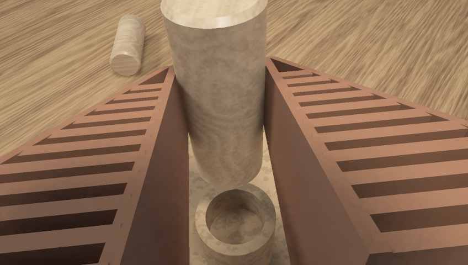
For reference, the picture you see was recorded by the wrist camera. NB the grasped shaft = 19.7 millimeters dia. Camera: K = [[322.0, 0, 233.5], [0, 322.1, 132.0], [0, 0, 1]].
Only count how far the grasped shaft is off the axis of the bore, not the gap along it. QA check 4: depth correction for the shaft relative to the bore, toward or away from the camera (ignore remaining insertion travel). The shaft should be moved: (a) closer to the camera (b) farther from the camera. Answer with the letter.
a
